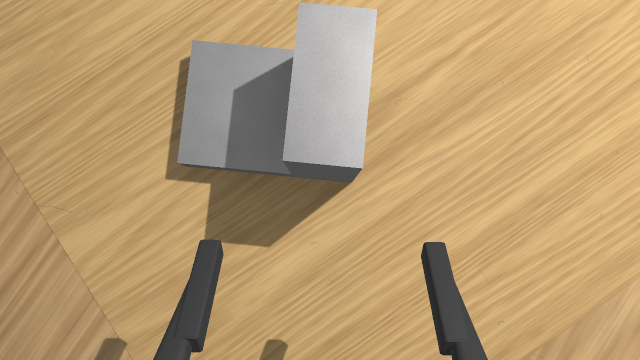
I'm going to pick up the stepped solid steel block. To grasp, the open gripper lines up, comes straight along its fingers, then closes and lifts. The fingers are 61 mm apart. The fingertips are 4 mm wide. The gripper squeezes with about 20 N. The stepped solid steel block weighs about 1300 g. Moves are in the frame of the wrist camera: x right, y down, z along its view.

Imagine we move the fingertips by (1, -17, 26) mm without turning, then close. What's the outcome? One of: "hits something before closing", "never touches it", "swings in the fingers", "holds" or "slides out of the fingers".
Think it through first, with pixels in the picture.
Open fingertips: (238, 190) and (408, 191)
Their height above the table: 66 mm
Way in: clear.
Between the pads: nothing. They close 10 mm short of it.
Answer: never touches it
